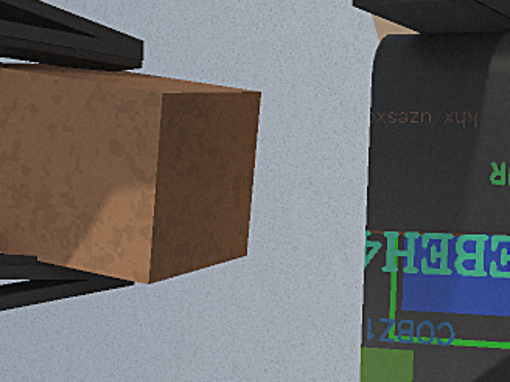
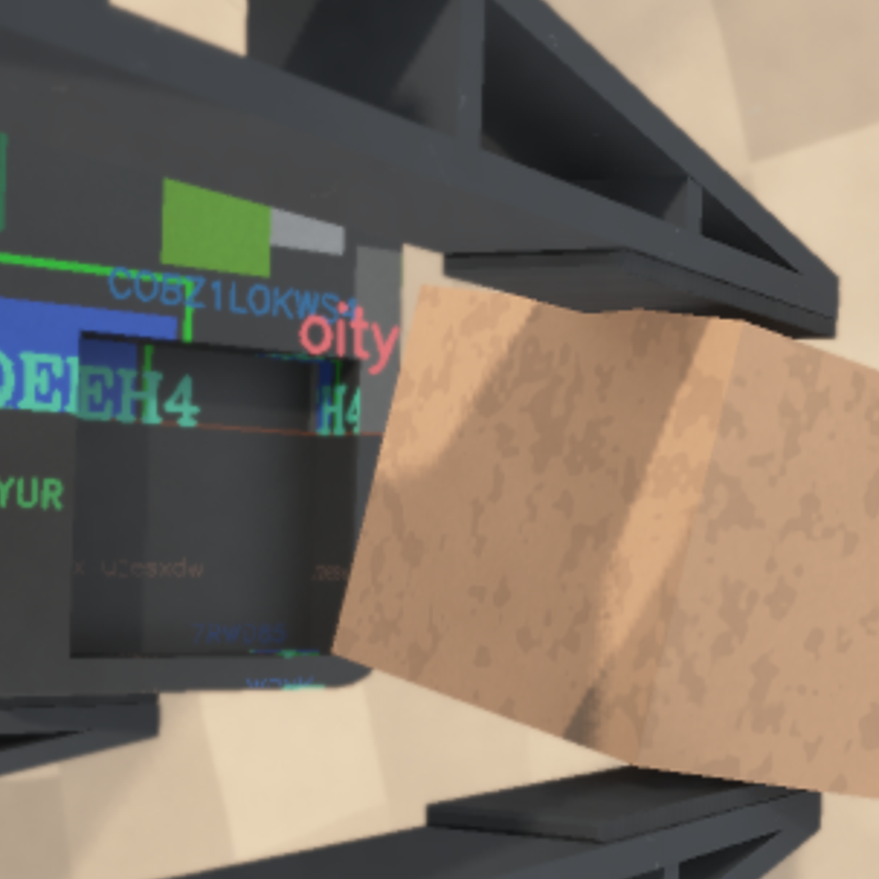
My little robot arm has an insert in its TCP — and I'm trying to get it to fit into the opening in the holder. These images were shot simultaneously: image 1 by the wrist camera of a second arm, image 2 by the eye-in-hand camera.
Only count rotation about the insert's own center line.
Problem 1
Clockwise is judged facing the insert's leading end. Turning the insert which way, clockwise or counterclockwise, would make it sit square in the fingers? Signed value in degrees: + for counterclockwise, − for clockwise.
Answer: -9

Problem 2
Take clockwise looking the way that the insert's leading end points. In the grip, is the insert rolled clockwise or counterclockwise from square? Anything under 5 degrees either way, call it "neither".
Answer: clockwise

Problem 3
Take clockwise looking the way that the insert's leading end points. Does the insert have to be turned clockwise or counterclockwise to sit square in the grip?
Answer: counterclockwise

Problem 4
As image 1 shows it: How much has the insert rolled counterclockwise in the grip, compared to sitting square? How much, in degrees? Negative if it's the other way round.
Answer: 9
